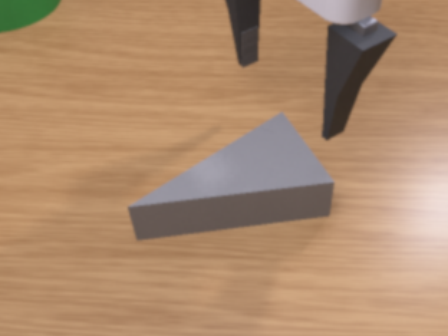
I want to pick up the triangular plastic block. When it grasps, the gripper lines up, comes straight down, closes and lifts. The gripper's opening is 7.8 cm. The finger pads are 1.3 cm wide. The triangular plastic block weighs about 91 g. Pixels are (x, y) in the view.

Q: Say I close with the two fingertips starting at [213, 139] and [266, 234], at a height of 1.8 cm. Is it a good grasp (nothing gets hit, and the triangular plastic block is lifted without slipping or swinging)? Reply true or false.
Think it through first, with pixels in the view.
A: Way in: clear.
The fingers overlap it by 1.3 cm from their tips.
Width at the pads: 4.0 cm
Once gripped, the pads press on it about 15° from head-on.
Weight: about 91 g
Center of mass: [251, 181], 0.8 cm horizontally from the middle of where it's gripped
The pads can hold that.
Answer: true
